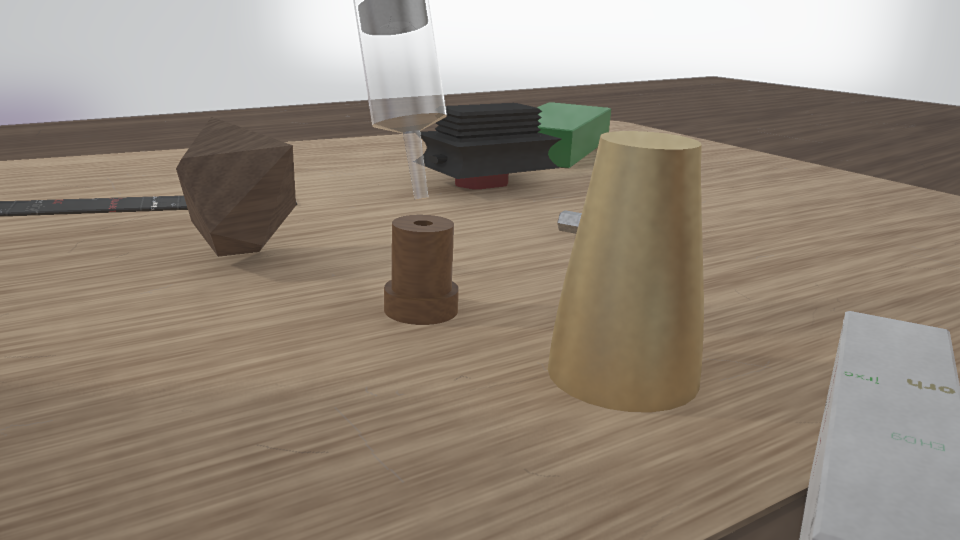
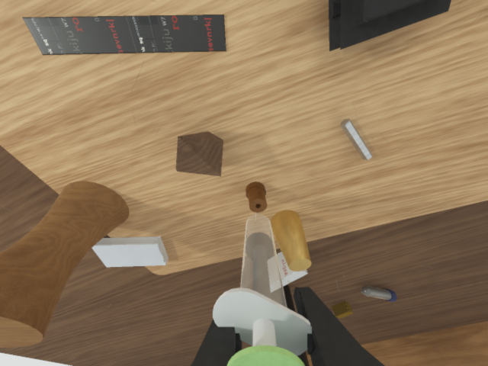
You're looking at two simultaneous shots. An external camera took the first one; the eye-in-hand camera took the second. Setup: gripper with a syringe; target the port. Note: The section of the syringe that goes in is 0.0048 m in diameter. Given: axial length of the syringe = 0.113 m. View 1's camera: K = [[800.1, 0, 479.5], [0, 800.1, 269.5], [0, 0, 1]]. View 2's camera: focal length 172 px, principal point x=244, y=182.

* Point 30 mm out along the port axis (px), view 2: x=262, y=230
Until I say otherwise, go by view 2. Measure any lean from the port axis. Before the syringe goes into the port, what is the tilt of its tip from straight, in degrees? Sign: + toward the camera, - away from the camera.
-20°
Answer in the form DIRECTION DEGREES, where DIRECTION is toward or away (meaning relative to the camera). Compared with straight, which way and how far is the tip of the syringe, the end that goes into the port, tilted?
away 20
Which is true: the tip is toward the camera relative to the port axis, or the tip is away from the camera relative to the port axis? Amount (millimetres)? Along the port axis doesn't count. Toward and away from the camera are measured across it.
Away, 3 mm
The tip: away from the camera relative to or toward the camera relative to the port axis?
Away
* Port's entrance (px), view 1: x=423, y=223
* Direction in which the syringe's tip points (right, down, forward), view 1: [0.15, 0.99, 0.05]
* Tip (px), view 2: x=257, y=214
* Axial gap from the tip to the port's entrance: 8 mm
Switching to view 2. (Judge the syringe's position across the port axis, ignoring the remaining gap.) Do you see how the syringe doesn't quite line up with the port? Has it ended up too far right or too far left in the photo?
It's ended up too far left.
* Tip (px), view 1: x=421, y=198
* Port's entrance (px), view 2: x=258, y=206
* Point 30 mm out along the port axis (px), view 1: x=425, y=114
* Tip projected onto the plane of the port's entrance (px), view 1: x=420, y=226
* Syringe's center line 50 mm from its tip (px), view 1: x=393, y=13
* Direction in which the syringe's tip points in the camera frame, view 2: [0.05, -0.26, 0.96]
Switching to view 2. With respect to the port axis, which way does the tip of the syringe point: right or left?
Right
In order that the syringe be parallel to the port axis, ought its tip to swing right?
No
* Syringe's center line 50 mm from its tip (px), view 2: x=259, y=247
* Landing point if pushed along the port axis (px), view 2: x=256, y=208
